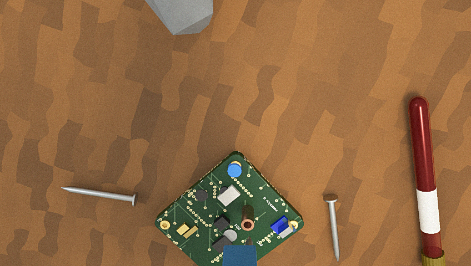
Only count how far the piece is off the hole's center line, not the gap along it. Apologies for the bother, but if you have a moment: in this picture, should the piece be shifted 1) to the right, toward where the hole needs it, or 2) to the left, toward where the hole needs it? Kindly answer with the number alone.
2

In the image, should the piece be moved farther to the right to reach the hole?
No
